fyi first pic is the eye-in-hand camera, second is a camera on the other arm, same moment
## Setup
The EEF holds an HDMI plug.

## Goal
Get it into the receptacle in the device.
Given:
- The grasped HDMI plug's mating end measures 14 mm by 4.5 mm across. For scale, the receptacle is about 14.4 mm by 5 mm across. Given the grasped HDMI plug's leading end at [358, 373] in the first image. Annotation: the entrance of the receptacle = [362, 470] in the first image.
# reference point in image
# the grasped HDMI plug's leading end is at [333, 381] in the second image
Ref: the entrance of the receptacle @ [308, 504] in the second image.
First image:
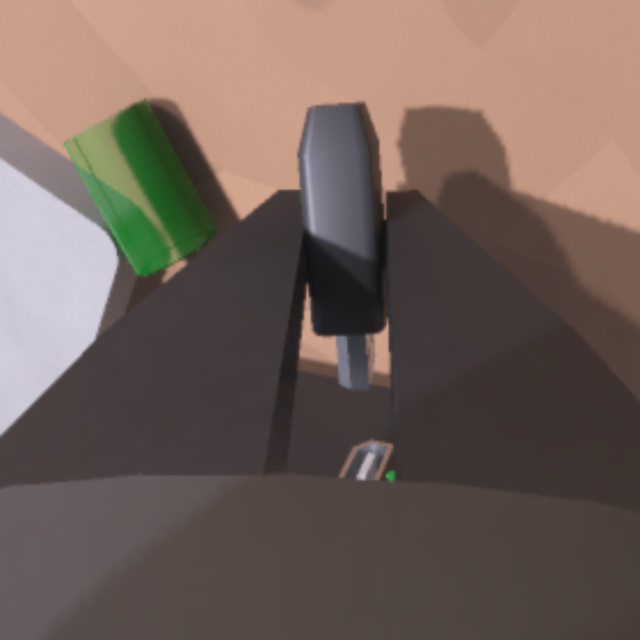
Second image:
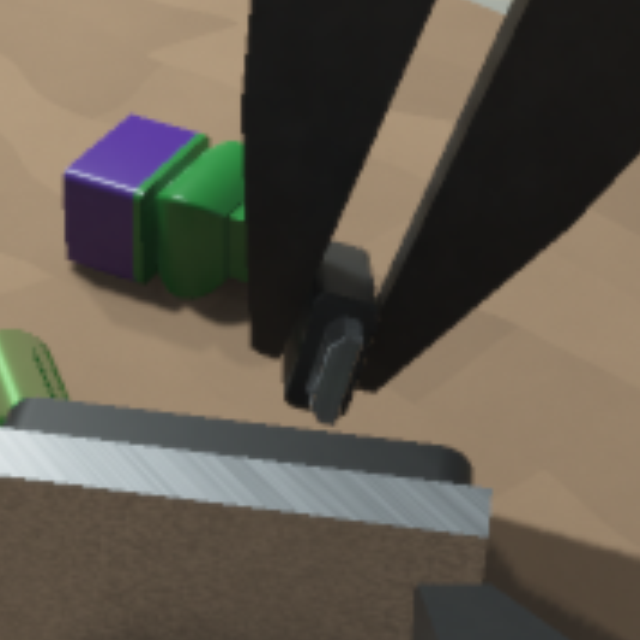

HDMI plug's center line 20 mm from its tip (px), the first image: [348, 244]
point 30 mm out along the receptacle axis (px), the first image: [362, 326]
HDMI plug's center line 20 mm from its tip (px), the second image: [328, 330]
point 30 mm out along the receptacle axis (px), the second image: [335, 372]
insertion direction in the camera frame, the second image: [-0.20, 0.59, -0.78]
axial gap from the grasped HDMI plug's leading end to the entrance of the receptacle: 23.6 mm
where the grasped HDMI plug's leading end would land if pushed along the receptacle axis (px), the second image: [312, 487]
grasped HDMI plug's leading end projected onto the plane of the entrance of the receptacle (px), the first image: [358, 483]
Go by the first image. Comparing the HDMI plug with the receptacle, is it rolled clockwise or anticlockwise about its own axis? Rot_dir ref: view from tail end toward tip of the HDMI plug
anticlockwise
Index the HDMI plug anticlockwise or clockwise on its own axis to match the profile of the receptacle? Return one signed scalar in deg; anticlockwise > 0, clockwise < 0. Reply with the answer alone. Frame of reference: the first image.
-13.8
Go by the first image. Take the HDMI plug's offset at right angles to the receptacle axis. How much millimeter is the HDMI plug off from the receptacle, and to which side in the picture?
0.6 mm to the left
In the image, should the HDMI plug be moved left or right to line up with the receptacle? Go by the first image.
Right
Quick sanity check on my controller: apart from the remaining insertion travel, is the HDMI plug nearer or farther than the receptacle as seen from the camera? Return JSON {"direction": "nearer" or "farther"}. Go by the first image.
{"direction": "nearer"}
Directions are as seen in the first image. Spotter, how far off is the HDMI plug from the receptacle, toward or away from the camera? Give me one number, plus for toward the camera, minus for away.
+3.2 mm
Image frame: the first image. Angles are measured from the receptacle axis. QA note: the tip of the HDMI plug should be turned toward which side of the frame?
Left
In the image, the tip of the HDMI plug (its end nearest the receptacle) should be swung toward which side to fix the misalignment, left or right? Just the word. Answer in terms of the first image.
left
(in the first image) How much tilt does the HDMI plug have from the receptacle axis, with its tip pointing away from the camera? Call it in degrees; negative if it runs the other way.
-16.2
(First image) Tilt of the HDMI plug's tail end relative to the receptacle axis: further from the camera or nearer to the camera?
further
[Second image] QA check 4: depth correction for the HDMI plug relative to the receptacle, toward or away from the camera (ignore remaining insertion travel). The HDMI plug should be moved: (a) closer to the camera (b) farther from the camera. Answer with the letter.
b
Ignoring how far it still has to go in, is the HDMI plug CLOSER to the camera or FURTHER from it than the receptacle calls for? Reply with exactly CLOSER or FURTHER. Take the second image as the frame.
CLOSER
